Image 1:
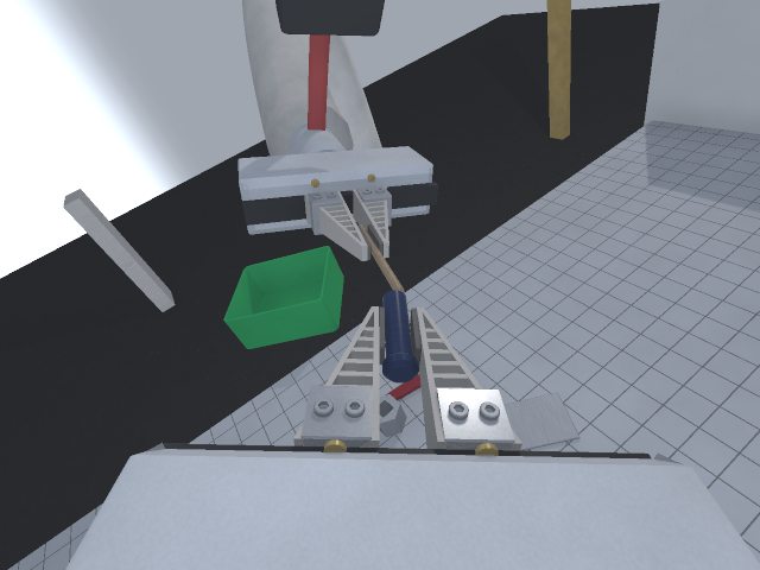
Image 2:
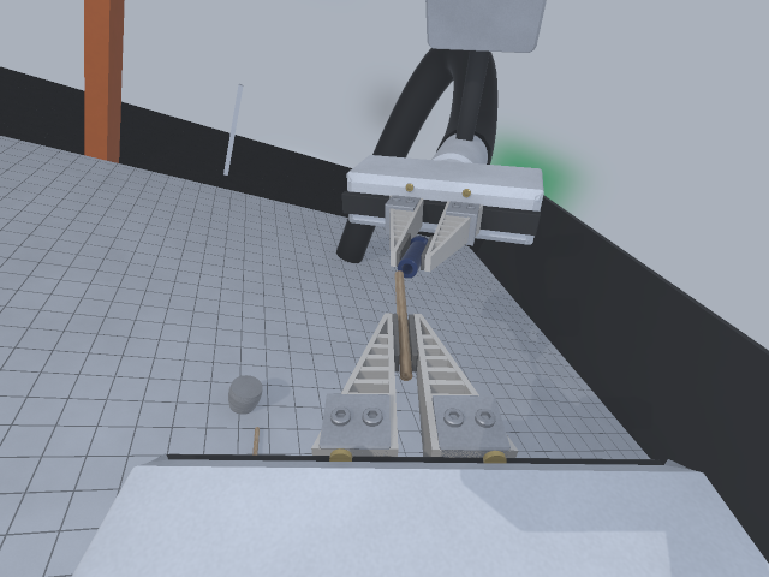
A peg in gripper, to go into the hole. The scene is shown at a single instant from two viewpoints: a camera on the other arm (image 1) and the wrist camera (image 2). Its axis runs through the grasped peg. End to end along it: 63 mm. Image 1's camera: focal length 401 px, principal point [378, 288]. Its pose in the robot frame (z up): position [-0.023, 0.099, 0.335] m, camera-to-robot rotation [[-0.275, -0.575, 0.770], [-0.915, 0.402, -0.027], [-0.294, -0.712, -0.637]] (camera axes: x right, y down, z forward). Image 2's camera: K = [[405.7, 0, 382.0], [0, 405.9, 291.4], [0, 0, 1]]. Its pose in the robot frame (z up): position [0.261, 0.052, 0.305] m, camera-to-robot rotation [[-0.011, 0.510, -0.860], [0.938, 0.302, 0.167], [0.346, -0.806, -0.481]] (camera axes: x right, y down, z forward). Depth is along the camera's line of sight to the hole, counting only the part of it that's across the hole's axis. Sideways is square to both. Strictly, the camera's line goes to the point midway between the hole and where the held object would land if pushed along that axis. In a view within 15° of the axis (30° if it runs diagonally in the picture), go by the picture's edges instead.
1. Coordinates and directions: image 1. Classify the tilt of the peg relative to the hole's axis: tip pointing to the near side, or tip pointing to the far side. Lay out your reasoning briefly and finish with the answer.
Tip at [399, 292]
30 mm back along its center line: [378, 257]
If it were straight, that would be at [395, 247]
The difference has a component of 6.3 px to the far side
At about 1.69 px/mm, that's 6.3 / 1.69 = 3.7 mm
Its tail end leans asin(3.7 / 30) = 7° that way, so its tip points to the near side
So: Near side
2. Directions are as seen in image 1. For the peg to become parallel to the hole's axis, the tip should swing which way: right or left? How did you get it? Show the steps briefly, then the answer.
Tip at [399, 292]
30 mm back along its center line: [378, 257]
If it were straight, that would be at [395, 247]
The difference has a component of 17.4 px left
At about 2.15 px/mm, that's 17.4 / 2.15 = 8.1 mm
Its tail end leans asin(8.1 / 30) = 16° that way, so its tip points right
So: Left
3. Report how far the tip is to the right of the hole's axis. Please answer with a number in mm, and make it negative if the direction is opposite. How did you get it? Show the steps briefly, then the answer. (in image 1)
Tip at [399, 292], hole at [394, 298]
Gap along the axis ≈ 4.7 mm
Pushed straight in, it lands at [400, 300]
Its miss has a component of 6.2 px right
Scale that way ≈ 2.51 px/mm
Offset = 6.2 / 2.51 = 2.5 mm
So: 2.5
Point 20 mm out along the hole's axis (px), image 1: [391, 265]
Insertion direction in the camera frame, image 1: [0.03, 0.68, -0.73]
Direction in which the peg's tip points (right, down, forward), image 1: [0.29, 0.54, -0.79]
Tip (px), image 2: [399, 274]
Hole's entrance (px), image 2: [407, 269]
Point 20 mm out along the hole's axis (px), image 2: [397, 285]
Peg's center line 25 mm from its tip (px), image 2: [401, 307]
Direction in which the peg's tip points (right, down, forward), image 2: [0.00, -0.55, 0.84]
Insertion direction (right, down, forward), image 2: [0.25, -0.39, 0.89]
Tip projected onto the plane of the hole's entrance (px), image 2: [401, 271]
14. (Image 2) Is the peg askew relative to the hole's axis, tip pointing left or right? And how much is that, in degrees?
17 degrees left
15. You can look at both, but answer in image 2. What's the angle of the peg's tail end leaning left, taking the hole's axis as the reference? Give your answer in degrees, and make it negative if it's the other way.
-17
